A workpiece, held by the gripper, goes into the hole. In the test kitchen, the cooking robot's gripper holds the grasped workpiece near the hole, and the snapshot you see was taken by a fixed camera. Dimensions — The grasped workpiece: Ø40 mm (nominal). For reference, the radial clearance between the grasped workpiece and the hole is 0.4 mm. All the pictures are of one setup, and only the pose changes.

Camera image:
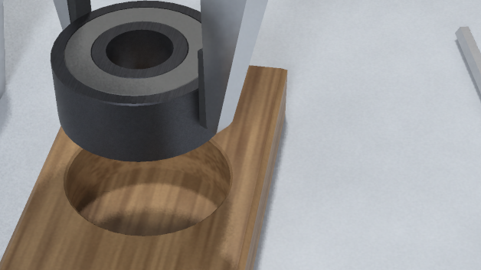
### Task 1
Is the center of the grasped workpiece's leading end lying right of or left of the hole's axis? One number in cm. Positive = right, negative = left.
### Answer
0.0
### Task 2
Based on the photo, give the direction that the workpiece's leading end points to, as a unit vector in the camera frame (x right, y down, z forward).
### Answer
[0.05, 0.74, 0.67]

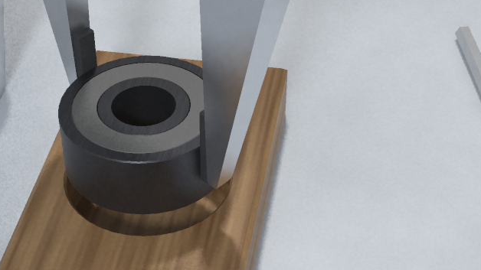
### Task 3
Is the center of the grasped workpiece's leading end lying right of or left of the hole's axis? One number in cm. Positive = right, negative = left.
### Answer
0.0
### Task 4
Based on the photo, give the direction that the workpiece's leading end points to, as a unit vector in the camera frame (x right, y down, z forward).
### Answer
[0.04, 0.74, 0.68]

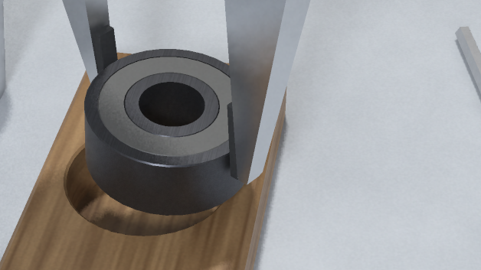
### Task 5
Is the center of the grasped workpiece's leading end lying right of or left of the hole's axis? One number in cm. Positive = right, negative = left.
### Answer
0.5
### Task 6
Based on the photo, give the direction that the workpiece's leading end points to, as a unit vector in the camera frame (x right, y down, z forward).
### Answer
[-0.03, 0.69, 0.72]

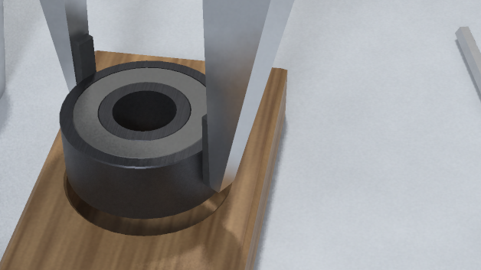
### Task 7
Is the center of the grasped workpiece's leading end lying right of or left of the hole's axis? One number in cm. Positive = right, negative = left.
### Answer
0.0
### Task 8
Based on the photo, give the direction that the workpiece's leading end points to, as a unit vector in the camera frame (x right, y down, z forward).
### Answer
[0.04, 0.74, 0.68]

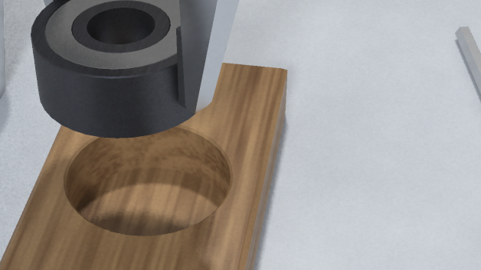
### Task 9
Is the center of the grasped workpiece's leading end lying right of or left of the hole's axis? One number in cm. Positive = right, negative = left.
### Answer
-0.4
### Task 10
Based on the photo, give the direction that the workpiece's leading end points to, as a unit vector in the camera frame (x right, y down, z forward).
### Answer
[0.04, 0.76, 0.64]

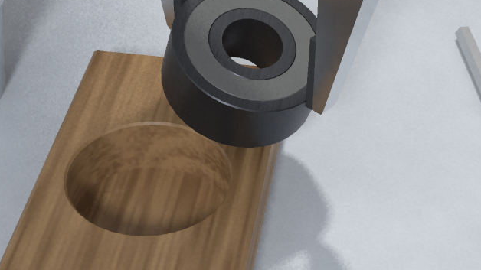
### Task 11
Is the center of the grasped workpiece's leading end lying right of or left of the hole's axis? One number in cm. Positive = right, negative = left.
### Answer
2.3
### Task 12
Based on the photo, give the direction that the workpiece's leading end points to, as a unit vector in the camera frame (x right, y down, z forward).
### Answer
[-0.15, 0.50, 0.85]

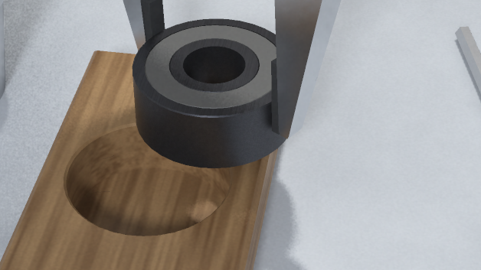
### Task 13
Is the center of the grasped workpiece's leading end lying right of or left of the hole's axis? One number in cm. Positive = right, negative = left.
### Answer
1.7
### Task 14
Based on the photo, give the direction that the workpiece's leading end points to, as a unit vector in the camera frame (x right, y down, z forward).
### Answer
[0.04, 0.73, 0.68]

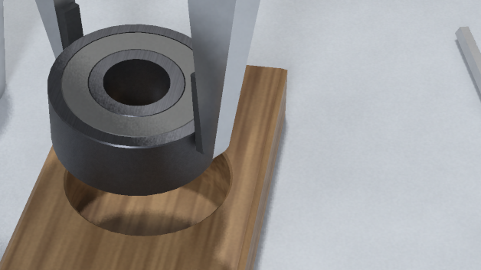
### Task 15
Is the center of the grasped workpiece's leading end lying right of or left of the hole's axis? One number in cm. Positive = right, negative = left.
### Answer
-0.2
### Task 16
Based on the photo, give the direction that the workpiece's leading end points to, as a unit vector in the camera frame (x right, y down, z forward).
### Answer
[-0.02, 0.66, 0.76]
